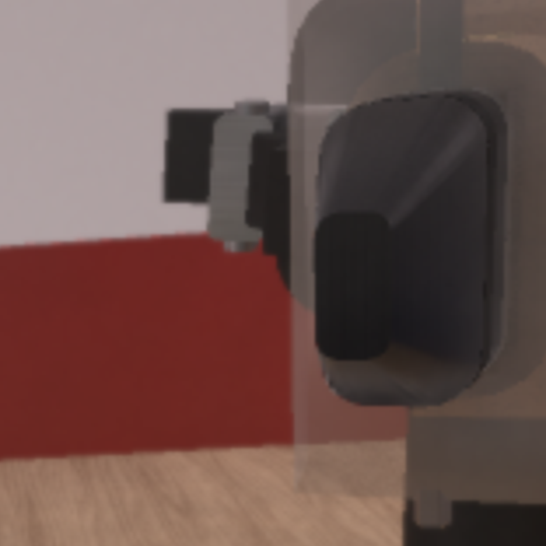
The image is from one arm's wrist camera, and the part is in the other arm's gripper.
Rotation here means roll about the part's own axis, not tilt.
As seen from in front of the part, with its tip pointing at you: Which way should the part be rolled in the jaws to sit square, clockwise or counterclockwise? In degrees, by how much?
Clockwise, 6.0 degrees
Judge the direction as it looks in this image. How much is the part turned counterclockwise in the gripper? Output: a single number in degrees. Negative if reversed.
6.0
